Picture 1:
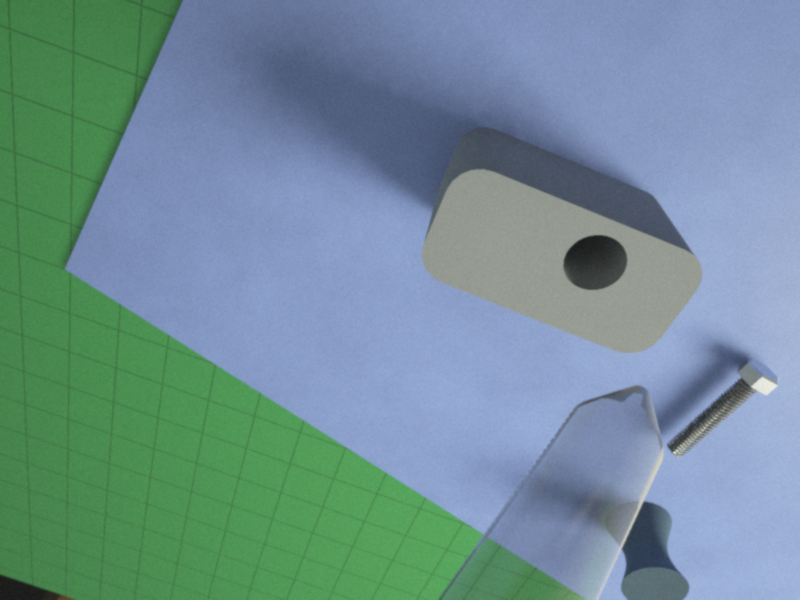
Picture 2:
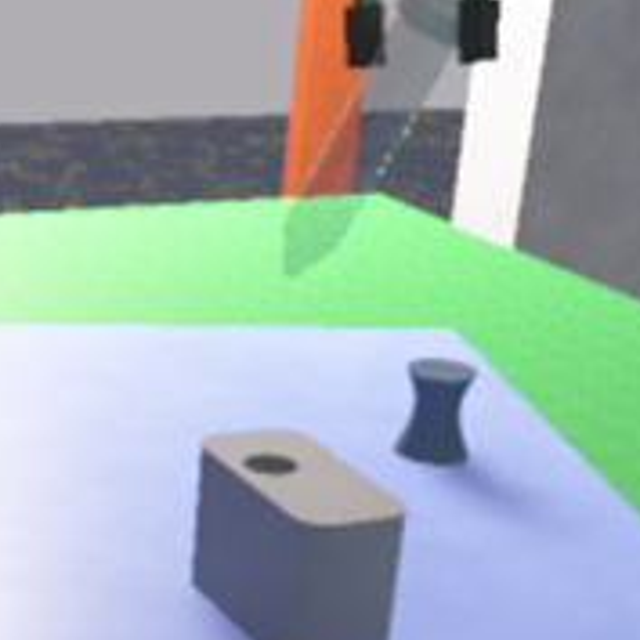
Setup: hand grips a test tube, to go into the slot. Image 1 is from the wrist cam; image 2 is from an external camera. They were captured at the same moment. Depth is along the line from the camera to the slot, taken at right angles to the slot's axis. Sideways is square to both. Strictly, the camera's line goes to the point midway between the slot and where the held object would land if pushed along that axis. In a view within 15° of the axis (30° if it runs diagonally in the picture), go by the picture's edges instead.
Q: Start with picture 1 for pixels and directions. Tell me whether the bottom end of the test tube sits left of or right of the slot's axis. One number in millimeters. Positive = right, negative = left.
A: +0.3
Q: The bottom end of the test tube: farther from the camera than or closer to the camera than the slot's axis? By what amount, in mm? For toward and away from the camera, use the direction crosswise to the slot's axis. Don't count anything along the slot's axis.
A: 0.2 mm farther
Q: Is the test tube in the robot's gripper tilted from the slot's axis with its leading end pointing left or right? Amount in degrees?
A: 26° right
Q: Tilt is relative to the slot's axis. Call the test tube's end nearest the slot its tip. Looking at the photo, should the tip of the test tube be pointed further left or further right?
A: It should be pointed further left.
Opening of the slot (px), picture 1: (594, 263)
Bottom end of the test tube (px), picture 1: (639, 394)
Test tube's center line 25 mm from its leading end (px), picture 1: (604, 454)
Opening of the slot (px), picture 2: (270, 464)
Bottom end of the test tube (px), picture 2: (288, 273)
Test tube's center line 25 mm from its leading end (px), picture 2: (319, 219)
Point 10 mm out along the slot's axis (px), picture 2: (273, 439)
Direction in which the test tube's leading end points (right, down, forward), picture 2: [-0.38, 0.60, 0.70]
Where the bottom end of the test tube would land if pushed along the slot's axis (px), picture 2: (270, 464)
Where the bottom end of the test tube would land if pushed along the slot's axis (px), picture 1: (595, 263)
